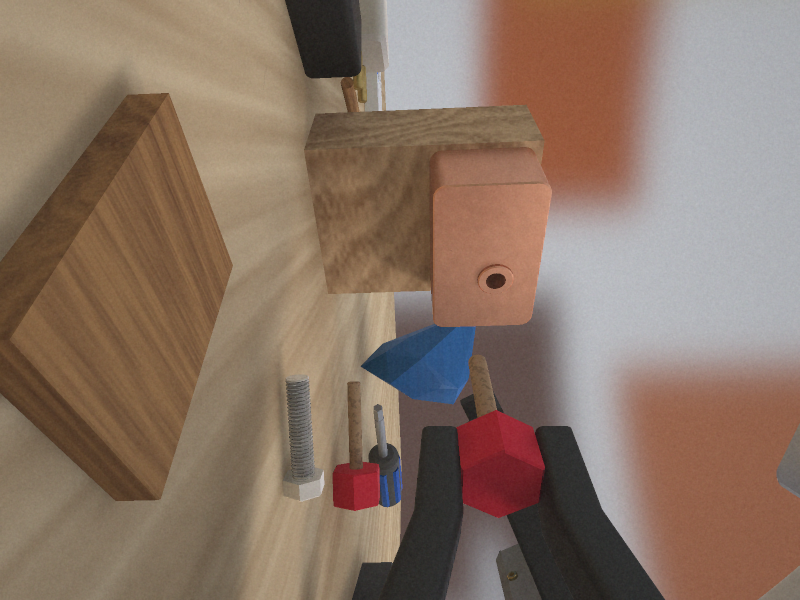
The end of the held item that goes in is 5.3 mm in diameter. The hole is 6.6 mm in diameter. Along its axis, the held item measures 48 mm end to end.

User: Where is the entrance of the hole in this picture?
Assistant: (495, 281)
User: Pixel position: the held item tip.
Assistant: (477, 361)
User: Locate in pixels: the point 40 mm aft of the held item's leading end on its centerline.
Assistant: (496, 459)
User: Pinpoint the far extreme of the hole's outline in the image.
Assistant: (497, 288)
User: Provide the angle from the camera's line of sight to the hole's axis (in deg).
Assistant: 39.5 degrees
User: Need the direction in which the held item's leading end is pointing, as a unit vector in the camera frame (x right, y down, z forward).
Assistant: [0.02, -0.46, 0.89]
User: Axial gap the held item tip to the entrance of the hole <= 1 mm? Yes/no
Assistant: no
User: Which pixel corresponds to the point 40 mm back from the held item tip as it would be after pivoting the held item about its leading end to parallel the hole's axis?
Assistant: (496, 484)
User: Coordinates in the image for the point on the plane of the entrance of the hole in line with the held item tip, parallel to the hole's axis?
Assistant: (467, 296)
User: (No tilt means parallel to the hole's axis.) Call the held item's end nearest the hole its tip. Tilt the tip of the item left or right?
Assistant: Right
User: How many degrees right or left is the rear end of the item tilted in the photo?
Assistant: 1.9° right.
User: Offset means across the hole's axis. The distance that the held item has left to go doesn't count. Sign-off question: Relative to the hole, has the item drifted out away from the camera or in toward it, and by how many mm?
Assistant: Out away from the camera, 4 mm
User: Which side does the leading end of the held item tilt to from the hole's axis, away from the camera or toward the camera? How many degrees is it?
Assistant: away, 13.0 degrees
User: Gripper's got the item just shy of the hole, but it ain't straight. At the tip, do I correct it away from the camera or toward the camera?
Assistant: Toward
